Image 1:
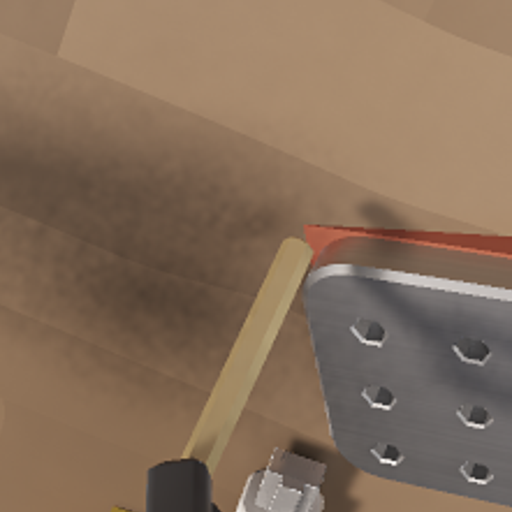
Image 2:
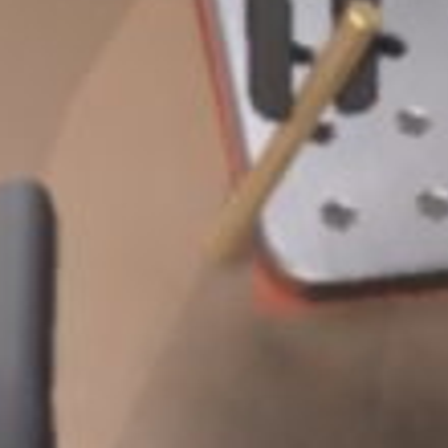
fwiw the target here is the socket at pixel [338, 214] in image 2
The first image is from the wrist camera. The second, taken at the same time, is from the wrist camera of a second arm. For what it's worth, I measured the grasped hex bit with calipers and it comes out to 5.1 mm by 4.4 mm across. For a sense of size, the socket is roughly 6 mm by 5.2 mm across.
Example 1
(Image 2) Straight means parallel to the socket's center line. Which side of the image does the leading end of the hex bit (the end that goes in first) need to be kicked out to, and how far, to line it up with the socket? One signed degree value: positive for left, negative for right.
-16°
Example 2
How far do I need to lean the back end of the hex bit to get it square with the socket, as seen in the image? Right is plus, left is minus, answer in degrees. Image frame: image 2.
-16°
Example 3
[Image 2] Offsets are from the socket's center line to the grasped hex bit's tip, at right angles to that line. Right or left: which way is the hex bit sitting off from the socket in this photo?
left
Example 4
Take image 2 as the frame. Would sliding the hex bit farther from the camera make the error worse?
No
